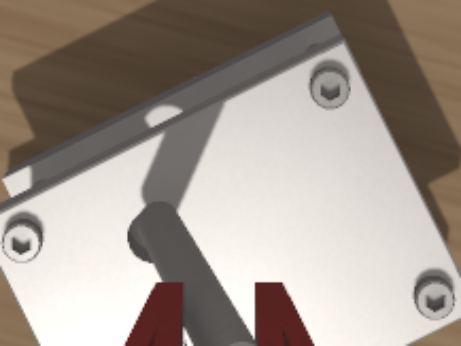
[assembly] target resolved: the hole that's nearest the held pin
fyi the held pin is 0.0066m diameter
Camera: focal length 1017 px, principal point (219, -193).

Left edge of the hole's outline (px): (127, 232)
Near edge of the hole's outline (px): (158, 209)

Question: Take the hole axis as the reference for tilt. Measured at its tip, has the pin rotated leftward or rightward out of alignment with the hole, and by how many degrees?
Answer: Leftward, 15°

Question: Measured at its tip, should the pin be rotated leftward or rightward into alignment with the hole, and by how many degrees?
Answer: Rightward, 15°
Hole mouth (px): (154, 236)
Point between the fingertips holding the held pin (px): (219, 309)
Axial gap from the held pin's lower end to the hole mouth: 3.6 mm
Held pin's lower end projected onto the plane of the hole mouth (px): (159, 213)
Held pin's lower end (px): (157, 222)
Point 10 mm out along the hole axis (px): (150, 264)

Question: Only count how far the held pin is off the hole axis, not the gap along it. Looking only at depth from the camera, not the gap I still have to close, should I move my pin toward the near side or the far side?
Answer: Toward the far side.
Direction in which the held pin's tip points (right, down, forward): [-0.26, 0.01, 0.96]

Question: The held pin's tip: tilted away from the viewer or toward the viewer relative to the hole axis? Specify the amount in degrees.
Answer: Away, 3°

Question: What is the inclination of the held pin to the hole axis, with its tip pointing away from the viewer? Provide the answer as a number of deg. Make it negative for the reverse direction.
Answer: +3
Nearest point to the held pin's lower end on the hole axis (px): (152, 246)
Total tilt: 15°
